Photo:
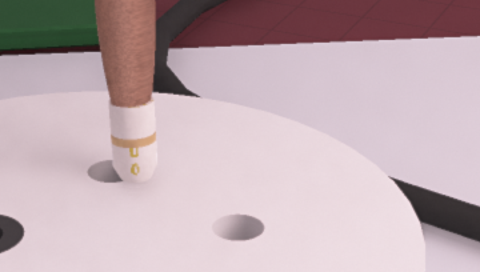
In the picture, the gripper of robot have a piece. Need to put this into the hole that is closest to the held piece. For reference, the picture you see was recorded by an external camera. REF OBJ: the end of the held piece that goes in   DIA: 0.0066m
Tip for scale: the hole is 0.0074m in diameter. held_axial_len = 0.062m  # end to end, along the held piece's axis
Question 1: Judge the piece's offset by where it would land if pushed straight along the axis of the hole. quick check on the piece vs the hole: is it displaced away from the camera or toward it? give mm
toward the camera, 2.8 mm
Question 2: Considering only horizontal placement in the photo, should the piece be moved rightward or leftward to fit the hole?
It should be moved leftward.
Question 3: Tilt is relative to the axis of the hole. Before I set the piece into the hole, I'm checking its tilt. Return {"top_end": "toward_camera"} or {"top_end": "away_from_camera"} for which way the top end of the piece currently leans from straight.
{"top_end": "away_from_camera"}
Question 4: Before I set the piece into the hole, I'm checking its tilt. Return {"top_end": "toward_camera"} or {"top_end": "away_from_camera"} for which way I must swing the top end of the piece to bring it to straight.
{"top_end": "toward_camera"}
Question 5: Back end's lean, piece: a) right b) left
b
